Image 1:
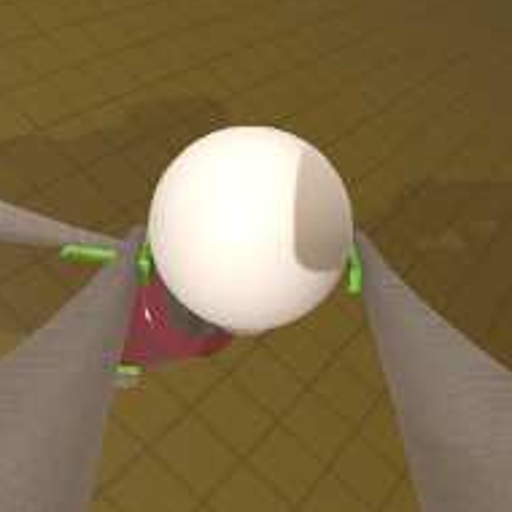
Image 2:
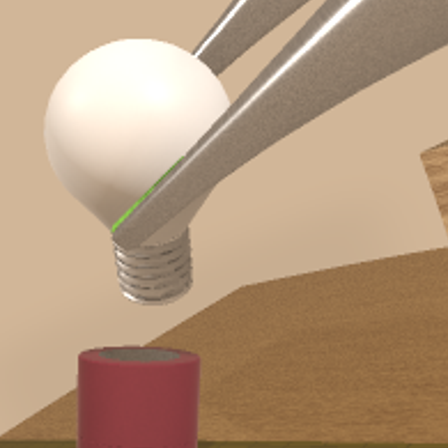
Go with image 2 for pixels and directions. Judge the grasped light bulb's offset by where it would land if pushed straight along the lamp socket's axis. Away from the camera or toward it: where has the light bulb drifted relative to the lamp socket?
Away from it

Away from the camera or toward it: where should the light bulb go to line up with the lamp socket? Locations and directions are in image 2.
Toward it

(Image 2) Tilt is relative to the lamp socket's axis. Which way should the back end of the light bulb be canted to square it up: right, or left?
It should be canted right.

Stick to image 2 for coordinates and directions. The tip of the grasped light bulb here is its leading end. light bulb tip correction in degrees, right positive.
-6

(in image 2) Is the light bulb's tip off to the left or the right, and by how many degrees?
The right, 6°

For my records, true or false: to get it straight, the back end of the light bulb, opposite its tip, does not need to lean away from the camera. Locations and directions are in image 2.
False

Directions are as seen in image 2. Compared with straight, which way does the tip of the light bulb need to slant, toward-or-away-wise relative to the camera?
Toward the camera

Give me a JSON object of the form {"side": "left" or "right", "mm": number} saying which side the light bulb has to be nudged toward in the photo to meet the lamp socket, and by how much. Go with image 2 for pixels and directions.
{"side": "left", "mm": 3.4}
